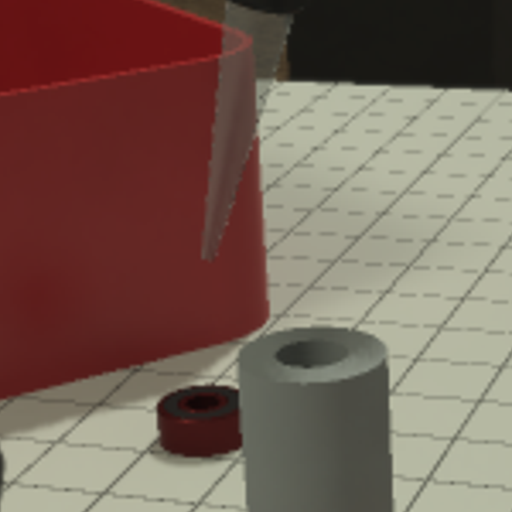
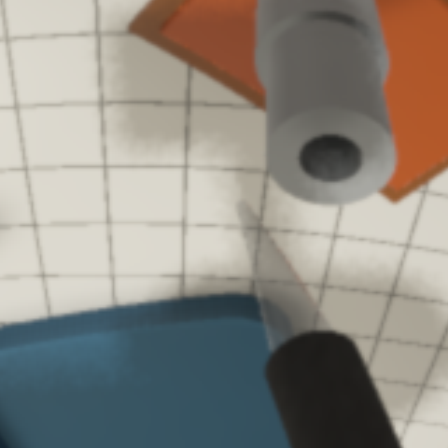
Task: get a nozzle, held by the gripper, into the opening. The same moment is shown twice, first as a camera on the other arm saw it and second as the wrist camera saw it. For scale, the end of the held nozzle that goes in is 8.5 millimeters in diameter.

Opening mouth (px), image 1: (312, 353)
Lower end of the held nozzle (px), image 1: (207, 257)
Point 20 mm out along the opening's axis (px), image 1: (304, 205)
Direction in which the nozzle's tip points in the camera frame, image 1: [-0.23, 0.90, 0.37]
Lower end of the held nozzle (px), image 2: (241, 204)
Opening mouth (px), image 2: (331, 158)
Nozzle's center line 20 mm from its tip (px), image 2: (279, 286)
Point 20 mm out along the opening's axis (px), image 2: (337, 234)
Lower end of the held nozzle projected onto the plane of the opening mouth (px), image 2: (243, 158)
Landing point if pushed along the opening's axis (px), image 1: (214, 350)

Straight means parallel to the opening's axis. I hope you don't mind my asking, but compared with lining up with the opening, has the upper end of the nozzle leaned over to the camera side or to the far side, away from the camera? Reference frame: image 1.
Camera side

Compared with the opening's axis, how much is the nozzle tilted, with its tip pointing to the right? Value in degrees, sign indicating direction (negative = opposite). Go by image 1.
-15

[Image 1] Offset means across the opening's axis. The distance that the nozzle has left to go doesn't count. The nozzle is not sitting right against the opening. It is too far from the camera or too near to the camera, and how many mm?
Too far from the camera, by 3.4 mm.

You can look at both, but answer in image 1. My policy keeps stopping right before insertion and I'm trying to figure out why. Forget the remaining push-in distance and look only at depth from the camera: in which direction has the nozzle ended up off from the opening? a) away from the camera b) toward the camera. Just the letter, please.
a

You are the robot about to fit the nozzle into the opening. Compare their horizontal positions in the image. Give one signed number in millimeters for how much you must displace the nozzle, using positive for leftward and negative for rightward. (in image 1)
-12.5 mm

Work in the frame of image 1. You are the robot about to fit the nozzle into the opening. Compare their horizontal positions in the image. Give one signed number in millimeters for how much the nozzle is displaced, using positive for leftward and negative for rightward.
+12.5 mm

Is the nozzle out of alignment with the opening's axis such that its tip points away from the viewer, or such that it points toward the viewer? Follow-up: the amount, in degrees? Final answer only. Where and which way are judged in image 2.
2° away

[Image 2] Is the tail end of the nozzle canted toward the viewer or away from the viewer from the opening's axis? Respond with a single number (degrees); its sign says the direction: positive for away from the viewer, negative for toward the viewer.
-2
